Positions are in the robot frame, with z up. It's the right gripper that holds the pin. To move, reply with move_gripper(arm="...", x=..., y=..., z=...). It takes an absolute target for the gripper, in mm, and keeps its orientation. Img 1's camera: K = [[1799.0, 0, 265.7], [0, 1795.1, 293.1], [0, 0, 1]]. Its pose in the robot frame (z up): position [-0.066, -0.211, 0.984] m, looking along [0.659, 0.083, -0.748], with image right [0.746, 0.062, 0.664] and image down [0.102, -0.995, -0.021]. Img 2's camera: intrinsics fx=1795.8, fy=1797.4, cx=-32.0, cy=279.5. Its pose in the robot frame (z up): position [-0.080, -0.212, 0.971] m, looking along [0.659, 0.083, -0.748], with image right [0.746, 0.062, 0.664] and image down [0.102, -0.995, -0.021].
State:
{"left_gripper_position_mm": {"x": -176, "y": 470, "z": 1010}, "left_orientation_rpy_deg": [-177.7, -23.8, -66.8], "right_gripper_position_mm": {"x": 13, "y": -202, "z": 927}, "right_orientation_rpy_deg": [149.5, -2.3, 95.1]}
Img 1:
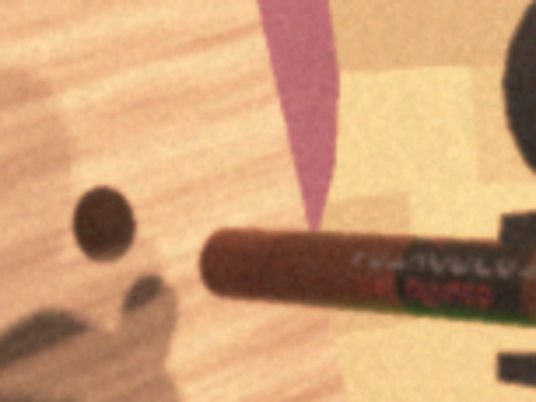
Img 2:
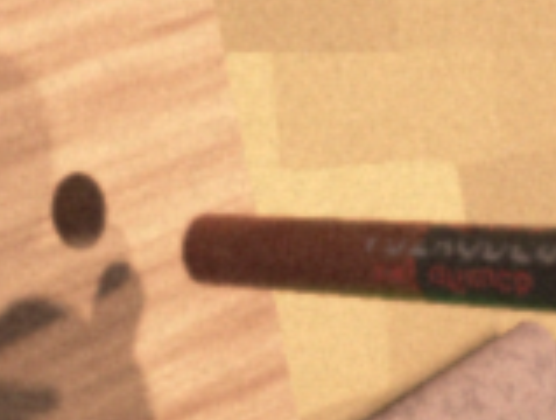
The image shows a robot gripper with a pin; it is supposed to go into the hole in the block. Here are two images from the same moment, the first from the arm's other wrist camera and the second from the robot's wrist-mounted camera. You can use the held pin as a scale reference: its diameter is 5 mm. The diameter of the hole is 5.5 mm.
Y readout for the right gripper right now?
-202 mm
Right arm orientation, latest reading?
[149.5, -2.3, 95.1]
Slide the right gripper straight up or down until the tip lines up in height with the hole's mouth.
move_gripper(arm="right", x=13, y=-202, z=920)
